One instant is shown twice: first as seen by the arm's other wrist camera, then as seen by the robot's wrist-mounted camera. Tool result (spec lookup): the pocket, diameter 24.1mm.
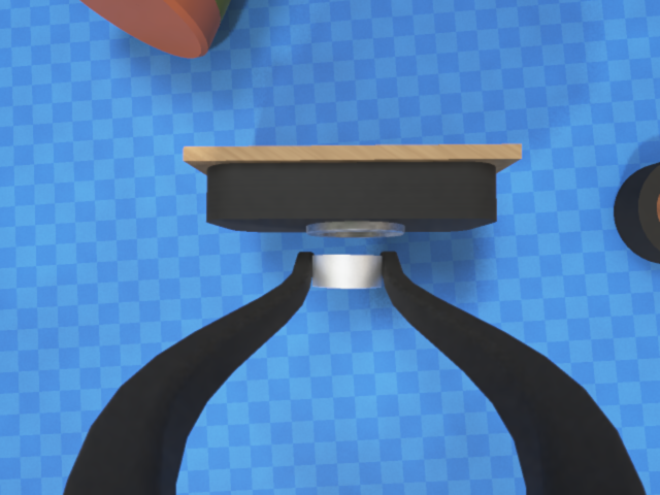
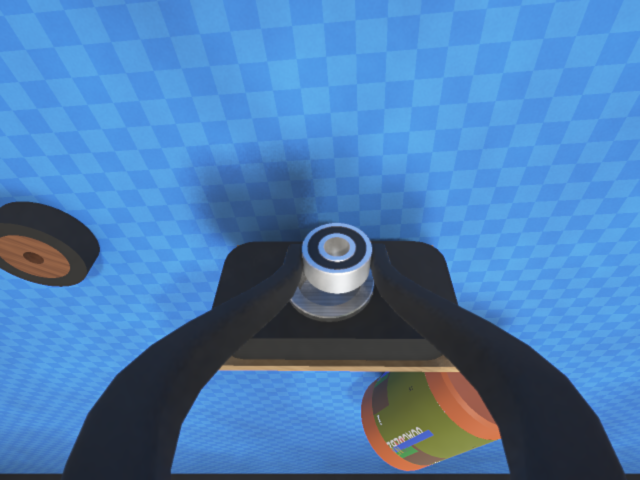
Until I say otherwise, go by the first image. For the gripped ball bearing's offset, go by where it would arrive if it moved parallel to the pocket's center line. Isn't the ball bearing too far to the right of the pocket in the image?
No
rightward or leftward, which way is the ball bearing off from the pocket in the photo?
leftward
